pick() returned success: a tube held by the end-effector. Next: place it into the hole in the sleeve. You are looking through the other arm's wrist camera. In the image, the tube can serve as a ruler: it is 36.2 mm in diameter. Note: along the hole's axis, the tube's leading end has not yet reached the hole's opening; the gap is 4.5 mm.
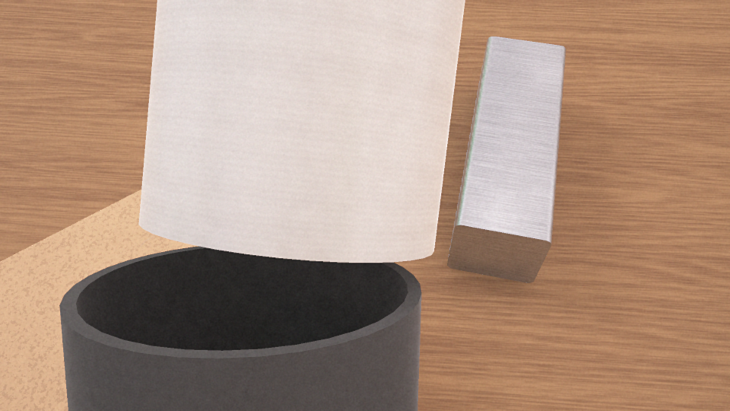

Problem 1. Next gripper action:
Tilt the tube's rear end 6° to the left and 5° toward the viewer, pivoting on its tip. Shift the tube 5 mm to the left and 6 mm toward the viewer. Then push it straight in.

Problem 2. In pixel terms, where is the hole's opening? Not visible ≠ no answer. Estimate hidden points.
(250, 284)

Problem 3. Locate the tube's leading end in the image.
(290, 232)

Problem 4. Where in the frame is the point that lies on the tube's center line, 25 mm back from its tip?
(311, 31)

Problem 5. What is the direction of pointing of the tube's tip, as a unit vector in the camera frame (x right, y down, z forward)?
[-0.11, 0.99, 0.08]

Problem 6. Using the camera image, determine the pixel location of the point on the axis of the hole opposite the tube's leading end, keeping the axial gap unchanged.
(249, 246)

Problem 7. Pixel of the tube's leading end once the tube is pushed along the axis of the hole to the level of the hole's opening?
(291, 267)

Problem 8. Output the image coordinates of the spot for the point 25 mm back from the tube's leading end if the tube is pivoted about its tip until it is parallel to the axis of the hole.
(289, 27)
